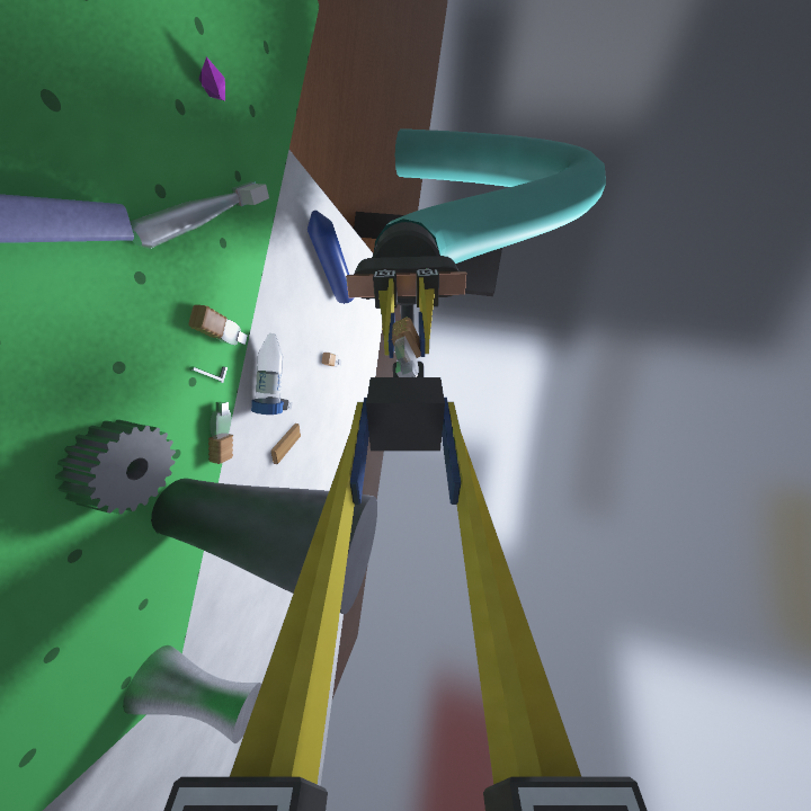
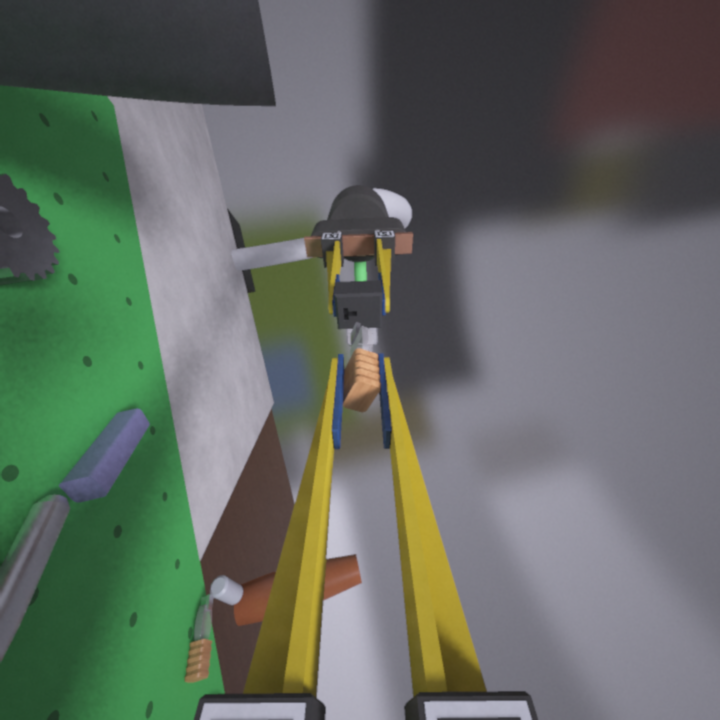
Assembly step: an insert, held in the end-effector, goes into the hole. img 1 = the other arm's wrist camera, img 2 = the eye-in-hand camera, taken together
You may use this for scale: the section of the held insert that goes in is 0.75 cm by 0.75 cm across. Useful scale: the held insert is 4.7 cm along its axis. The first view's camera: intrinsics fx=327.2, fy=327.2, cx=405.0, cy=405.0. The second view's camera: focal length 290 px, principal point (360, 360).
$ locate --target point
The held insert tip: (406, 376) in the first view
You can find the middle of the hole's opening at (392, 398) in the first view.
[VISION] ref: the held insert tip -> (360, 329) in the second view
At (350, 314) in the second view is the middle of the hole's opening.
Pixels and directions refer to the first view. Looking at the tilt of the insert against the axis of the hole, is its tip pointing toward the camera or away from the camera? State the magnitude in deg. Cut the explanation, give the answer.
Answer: 0 degrees
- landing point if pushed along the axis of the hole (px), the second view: (359, 308)
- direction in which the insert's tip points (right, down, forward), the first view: [0.00, 0.62, -0.79]
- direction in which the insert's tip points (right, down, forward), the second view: [-0.01, -0.63, 0.77]
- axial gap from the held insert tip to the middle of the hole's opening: 22.0 mm
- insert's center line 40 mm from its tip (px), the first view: (406, 337)
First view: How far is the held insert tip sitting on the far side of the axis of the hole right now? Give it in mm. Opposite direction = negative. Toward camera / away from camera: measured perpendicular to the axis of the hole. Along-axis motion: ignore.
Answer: 3.5
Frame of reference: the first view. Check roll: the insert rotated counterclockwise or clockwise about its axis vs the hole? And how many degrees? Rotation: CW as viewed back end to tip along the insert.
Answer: clockwise, 25 degrees
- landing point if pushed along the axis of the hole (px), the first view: (406, 405)
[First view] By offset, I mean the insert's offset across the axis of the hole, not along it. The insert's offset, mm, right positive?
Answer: 5.9 mm
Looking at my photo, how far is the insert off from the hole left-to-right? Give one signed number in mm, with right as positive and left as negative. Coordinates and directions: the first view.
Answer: +5.9 mm
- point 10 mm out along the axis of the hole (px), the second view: (349, 323)
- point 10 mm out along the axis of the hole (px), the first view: (393, 384)
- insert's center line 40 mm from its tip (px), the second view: (360, 384)
